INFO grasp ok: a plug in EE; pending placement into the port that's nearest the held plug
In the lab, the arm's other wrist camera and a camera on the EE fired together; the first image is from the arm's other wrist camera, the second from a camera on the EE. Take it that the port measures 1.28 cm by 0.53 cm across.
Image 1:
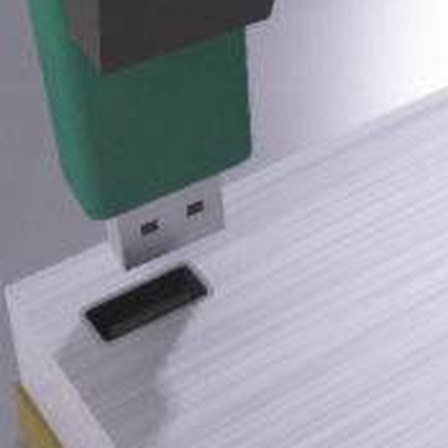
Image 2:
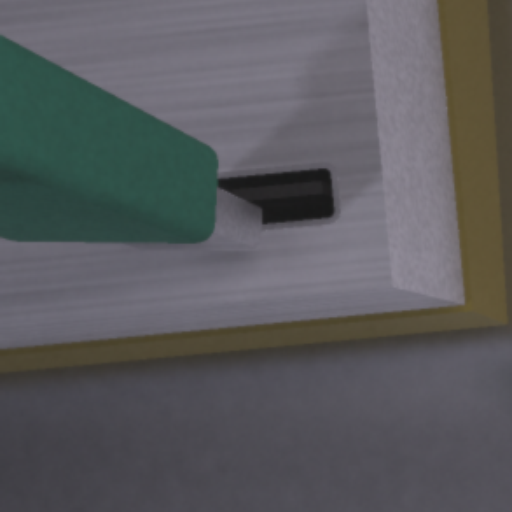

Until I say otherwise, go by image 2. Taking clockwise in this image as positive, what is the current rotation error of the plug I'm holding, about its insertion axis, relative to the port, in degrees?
+5.3°

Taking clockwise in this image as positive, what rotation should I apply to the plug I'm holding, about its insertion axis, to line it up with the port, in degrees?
-5.3°

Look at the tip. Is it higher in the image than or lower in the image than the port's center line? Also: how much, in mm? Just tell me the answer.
5.1 mm lower

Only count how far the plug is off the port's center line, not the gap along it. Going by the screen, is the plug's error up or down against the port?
The error is down on the screen.

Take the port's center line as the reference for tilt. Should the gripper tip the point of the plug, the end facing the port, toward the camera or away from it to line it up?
Toward the camera

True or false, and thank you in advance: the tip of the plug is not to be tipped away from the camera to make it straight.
True

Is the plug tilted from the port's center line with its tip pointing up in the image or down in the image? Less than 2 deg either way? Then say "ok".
down

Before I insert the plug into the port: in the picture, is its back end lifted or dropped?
Lifted

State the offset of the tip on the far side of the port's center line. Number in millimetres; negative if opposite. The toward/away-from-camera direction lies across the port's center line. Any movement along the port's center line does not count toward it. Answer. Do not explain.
3.2

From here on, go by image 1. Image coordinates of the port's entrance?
(146, 302)

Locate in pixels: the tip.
(167, 237)

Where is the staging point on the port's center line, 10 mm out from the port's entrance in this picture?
(140, 238)

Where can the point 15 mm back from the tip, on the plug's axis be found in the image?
(155, 144)

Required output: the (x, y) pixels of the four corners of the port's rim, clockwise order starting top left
(82, 312), (185, 263), (210, 293), (106, 344)

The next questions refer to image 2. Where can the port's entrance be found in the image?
(273, 198)

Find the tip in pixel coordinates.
(202, 229)

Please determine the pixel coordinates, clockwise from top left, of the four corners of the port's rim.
(211, 179), (330, 167), (335, 217), (216, 229)

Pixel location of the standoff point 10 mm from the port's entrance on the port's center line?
(205, 175)

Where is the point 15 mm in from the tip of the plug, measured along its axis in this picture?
(88, 183)

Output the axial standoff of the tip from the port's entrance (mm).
4.2

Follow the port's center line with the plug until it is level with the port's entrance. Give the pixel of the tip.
(230, 236)

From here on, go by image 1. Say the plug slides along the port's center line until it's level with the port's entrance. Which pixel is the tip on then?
(169, 263)

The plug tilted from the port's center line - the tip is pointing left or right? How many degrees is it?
2.0 deg right

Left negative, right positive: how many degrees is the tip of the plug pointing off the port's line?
2.0°
